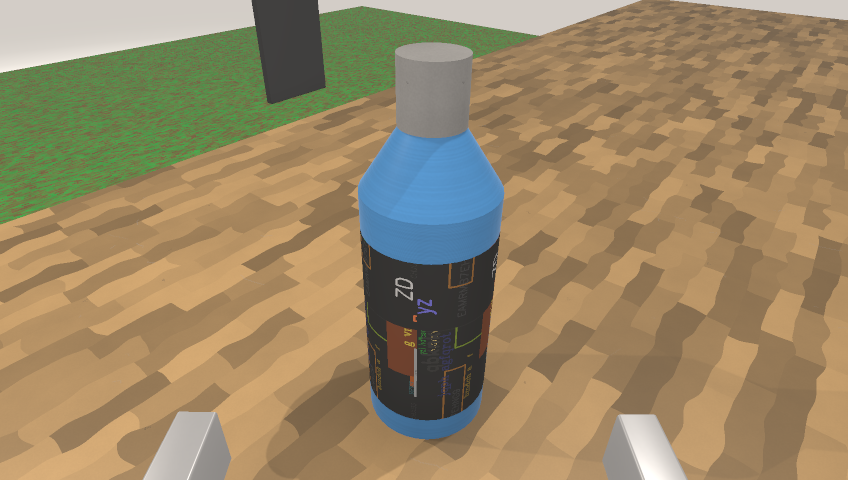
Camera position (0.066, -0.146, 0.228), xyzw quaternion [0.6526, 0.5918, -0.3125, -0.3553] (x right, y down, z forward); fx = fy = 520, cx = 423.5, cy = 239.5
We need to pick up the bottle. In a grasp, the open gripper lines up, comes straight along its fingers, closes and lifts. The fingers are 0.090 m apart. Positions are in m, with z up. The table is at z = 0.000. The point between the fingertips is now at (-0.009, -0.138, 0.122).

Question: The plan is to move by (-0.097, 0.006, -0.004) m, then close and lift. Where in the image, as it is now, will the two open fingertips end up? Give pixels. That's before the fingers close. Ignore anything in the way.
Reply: (293, 228) and (522, 230)

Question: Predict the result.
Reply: It slips out as the fingers close.
